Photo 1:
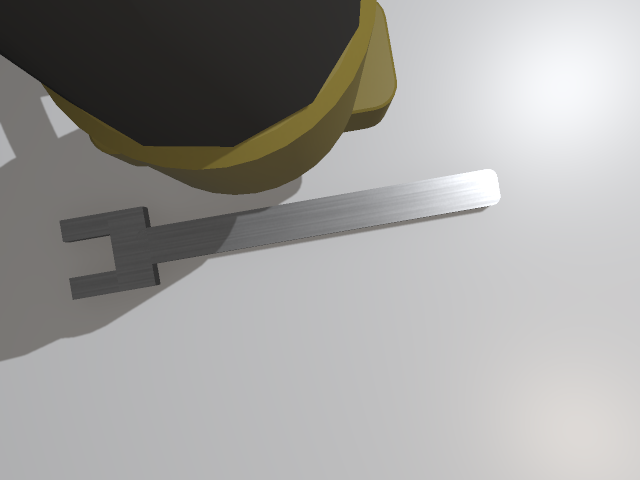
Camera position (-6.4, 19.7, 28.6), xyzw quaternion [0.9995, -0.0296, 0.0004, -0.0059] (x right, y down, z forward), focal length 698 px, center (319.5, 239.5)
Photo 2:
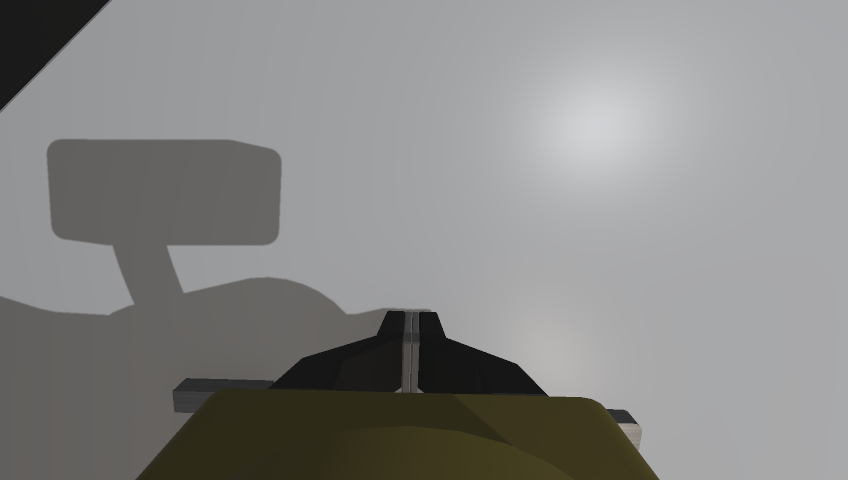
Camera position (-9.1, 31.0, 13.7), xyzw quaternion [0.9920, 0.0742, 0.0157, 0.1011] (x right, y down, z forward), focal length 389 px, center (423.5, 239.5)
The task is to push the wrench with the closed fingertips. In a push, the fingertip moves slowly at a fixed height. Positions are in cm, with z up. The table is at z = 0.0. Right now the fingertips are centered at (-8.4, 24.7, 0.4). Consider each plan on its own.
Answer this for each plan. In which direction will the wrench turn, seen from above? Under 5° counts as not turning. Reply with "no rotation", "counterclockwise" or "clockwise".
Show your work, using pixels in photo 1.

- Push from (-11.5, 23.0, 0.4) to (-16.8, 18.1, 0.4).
Center of mass: (263, 226)
Path: (189, 174) to (64, 304)
Looking along the push, its line passes 3.6 cm right of the center of mass.
Pushing on the right turns it counterclockwise.
Answer: counterclockwise

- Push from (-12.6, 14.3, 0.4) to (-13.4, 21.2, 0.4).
Center of mass: (263, 226)
Path: (174, 393) to (145, 223)
Looking along the push, its line passes 4.7 cm left of the center of mass.
Pushing on the left turns it clockwise.
Answer: clockwise

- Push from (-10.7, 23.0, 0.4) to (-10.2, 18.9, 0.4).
Center of mass: (263, 226)
Path: (209, 173) to (226, 274)
Looking along the push, its line passes 1.8 cm right of the center of mass.
Pushing on the right turns it counterclockwise.
Answer: counterclockwise

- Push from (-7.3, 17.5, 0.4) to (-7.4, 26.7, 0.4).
Center of mass: (263, 226)
Path: (301, 305) to (284, 79)
Looking along the push, its line passes 1.3 cm right of the center of mass.
Pushing on the right turns it counterclockwise.
Answer: counterclockwise

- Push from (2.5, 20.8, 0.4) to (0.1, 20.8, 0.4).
Center of mass: (263, 226)
Path: (536, 208) to (477, 212)
The line of the push goes through the center of mass.
That leaves almost no lever to turn it.
Answer: no rotation

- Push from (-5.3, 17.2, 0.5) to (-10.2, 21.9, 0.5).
Center of mass: (263, 226)
Path: (350, 310) to (222, 199)
Looking along the push, its line passes 0.3 cm left of the center of mass.
That leaves almost no lever to turn it.
Answer: no rotation
